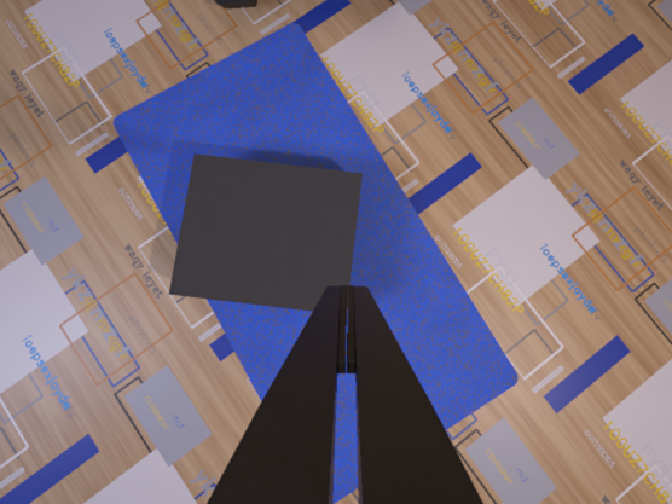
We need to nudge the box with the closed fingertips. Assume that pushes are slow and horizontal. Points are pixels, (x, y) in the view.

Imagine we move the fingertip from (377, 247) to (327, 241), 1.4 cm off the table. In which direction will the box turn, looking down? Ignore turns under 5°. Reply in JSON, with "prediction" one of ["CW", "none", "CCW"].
{"prediction": "none"}
